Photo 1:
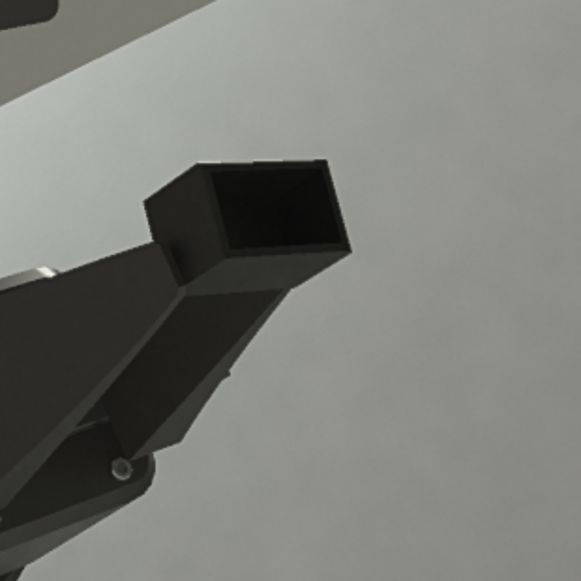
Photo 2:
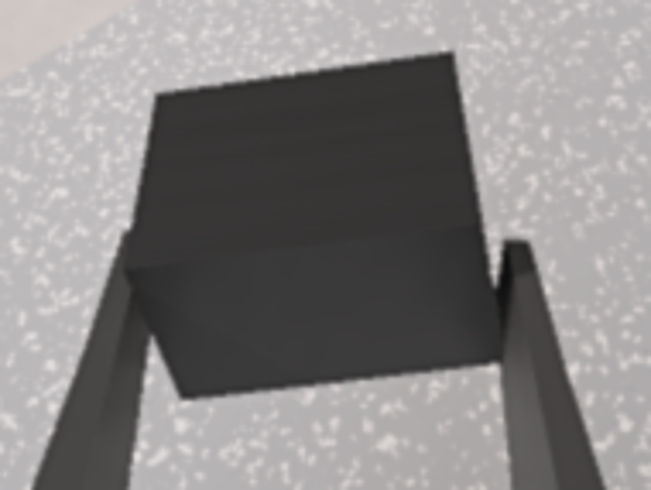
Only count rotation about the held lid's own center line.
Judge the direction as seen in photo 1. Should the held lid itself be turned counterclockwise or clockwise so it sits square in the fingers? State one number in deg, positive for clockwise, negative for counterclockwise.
-11
